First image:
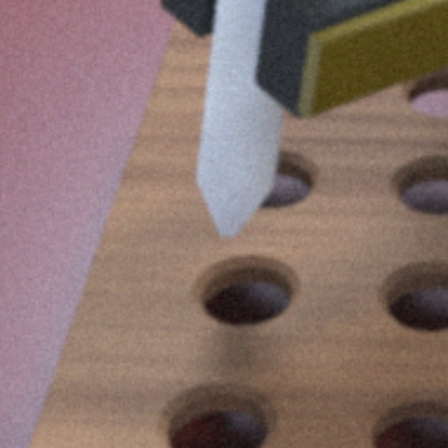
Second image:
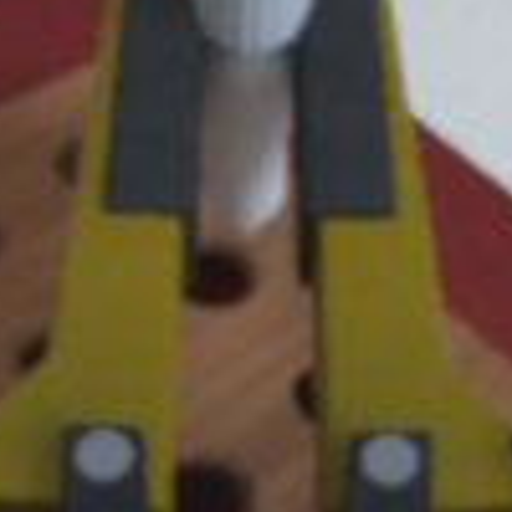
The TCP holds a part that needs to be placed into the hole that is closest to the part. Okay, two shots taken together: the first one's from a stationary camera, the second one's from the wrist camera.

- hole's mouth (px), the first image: [246, 289]
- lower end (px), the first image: [228, 230]
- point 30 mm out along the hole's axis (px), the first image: [235, 112]
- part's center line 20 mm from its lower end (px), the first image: [243, 116]
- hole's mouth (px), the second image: [211, 267]
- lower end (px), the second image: [242, 230]
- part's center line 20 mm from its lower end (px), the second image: [246, 140]
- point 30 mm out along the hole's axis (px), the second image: [244, 122]
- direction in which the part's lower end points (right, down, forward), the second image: [0.00, 0.74, 0.67]
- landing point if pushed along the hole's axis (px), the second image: [233, 269]
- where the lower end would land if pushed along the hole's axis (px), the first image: [231, 279]
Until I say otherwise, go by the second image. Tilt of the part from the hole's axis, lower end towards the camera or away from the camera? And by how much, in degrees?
6 degrees away
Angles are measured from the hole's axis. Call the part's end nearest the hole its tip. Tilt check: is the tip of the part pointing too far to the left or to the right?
right
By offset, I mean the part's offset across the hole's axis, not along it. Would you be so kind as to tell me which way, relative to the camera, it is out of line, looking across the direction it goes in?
Away from the camera
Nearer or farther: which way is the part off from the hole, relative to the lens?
Farther
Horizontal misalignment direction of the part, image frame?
right
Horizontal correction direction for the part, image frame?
left
